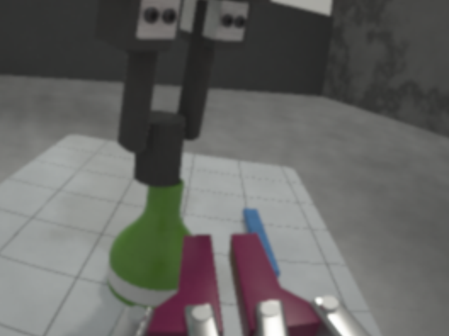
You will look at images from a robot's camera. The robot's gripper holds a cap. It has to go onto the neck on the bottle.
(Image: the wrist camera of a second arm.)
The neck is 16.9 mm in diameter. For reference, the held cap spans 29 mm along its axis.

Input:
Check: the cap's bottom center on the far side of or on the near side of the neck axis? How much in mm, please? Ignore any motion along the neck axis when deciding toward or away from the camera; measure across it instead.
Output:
Near side, 0.8 mm
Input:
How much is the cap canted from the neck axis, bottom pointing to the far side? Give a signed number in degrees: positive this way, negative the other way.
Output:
3
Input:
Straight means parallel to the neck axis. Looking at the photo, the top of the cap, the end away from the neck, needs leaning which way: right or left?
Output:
right
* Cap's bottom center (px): (157, 177)
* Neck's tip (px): (166, 179)
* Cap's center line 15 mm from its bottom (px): (158, 146)
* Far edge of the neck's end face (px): (167, 172)
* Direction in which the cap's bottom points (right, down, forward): [-0.08, 0.97, 0.23]
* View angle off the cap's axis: 65°
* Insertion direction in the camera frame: [-0.13, 0.98, 0.17]
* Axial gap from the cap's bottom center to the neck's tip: 0.9 mm
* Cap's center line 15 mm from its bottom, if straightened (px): (160, 146)
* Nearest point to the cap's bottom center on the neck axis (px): (167, 177)
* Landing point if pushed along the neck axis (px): (156, 178)
